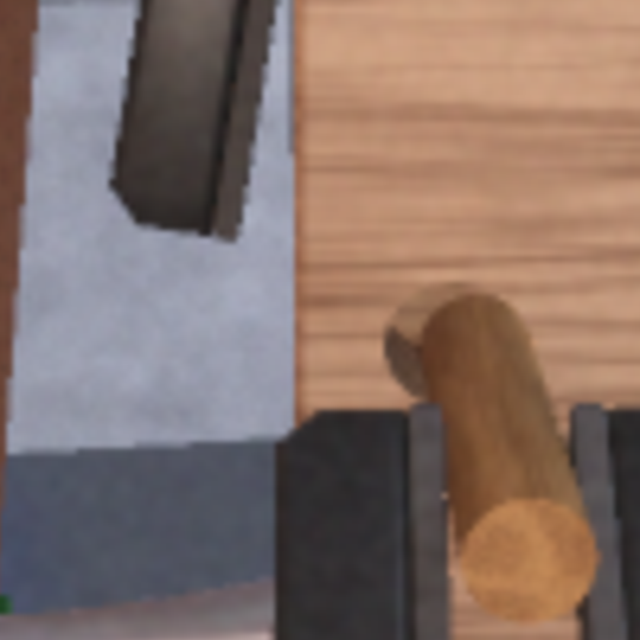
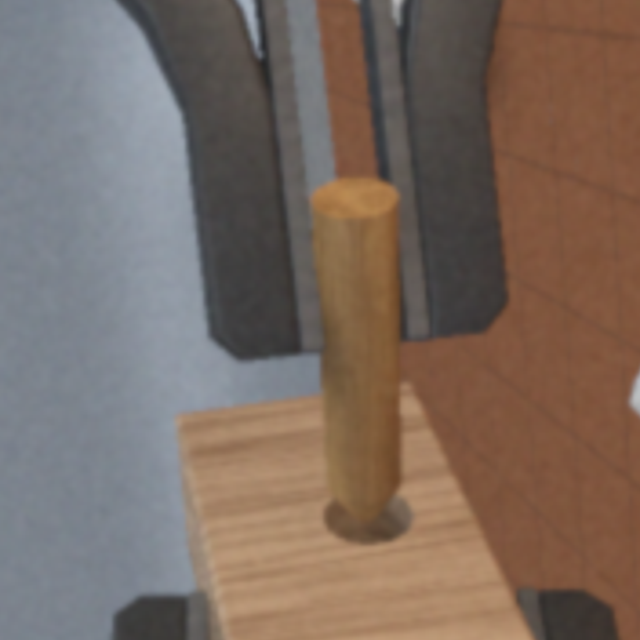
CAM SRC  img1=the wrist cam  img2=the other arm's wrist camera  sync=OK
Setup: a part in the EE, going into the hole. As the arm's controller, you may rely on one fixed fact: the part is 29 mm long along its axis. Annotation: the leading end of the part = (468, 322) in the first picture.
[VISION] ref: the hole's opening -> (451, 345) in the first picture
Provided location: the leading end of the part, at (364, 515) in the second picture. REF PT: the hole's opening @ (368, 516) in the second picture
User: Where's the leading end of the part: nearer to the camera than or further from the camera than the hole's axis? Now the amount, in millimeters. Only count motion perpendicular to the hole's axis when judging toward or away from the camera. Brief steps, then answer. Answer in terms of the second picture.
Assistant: The second picture: tip at (364, 515), hole at (368, 516)
The first picture: tip at (468, 322), hole at (451, 345)
Let g be the gap along the axis, d the offset away from the second picture's camera, and s the offset to the right in the second picture
s ≈ -0.3 mm
In the second picture it looks 0.0 mm out along the axis: 0.79 g + 0.62 d = 0.0
In the first picture it looks -1.1 mm out along the axis: 0.4 g + 0.85 d - 0.34 s = -1.1
Solving: g = 1.8 mm, d = -2.2 mm
Final answer: Nearer, 2.2 mm
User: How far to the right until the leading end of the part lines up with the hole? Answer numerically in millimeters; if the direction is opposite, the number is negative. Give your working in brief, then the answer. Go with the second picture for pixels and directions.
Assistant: Tip at (364, 515), hole at (368, 516)
Gap along the axis ≈ 1.8 mm
Pushed straight in, it lands at (365, 533)
Its miss has a component of 3.5 px to the left
Scale that way ≈ 12.32 px/mm
Offset = 3.5 / 12.32 = 0.3 mm
Final answer: 0.3
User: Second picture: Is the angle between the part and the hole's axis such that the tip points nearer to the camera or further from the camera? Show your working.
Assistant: Tip at (364, 515)
20 mm back along its center line: (357, 303)
If it were straight, that would be at (361, 298)
The difference has a component of 4.6 px nearer to the camera
At about 6.91 px/mm, that's 4.6 / 6.91 = 0.7 mm
Its back end leans asin(0.7 / 20) = 2° that way, so its tip points further from the camera
Final answer: Further
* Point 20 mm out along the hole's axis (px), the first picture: (479, 513)
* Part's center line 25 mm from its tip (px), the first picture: (520, 525)
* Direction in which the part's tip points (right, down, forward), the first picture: [-0.04, -0.24, 0.97]
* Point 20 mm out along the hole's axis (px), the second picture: (365, 304)
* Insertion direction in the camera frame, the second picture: [0.05, 0.83, 0.56]
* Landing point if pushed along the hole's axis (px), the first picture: (466, 309)
